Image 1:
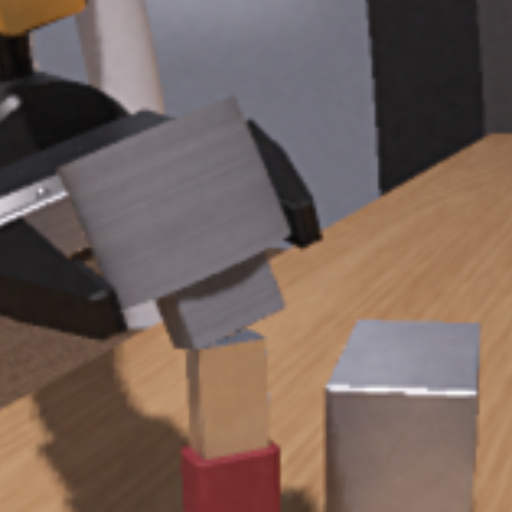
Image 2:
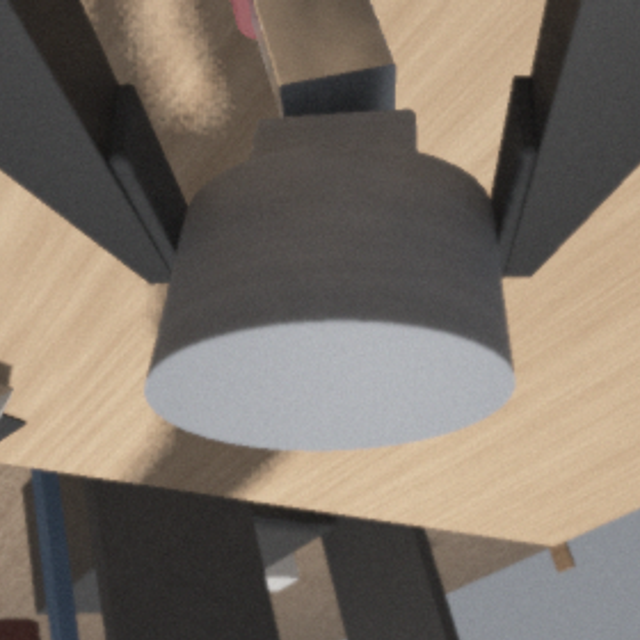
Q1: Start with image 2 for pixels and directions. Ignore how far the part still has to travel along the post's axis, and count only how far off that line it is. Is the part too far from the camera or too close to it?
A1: Too far from the camera, by 6.5 mm.
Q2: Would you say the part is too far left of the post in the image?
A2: Yes
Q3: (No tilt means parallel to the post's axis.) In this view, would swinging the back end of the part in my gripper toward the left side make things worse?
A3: Yes
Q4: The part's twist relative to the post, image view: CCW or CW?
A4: CCW
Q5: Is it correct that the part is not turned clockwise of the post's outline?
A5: Yes
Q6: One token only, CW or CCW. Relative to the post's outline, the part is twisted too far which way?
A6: CCW
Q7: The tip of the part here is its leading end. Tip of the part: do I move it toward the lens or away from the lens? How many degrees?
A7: Toward the lens, 15°
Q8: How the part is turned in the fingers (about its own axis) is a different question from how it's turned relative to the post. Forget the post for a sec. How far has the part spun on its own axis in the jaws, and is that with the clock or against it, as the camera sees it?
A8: 2 degrees against the clock
